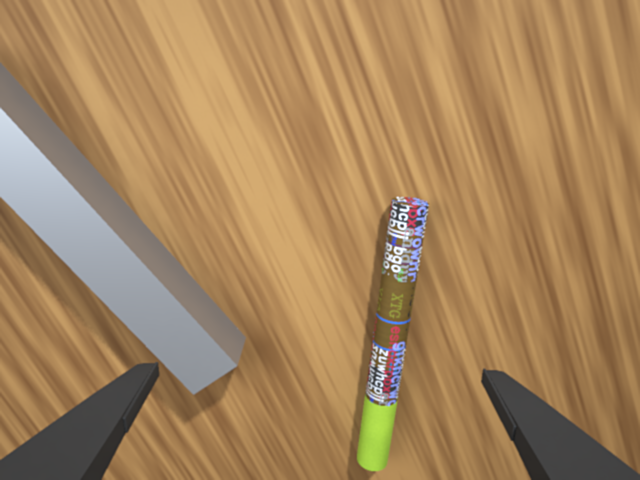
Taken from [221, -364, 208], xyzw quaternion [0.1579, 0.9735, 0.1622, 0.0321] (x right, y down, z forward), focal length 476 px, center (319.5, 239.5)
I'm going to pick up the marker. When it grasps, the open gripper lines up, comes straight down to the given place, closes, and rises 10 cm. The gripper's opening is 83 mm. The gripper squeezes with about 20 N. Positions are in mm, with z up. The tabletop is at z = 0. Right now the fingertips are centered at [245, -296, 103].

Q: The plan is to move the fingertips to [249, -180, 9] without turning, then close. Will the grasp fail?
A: No

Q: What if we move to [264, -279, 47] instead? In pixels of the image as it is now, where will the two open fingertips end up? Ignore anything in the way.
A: [182, 333] and [398, 337]

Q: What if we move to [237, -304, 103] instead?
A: [172, 333] and [504, 339]

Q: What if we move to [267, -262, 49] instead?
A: [191, 374] and [403, 378]

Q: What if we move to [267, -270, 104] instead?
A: [125, 468] and [424, 474]

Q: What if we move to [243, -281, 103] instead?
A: [191, 414] and [502, 420]

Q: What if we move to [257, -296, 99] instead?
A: [123, 372] and [433, 378]

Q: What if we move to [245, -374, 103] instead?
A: [0, 61] and [400, 68]

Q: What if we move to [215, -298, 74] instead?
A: [276, 283] and [548, 289]
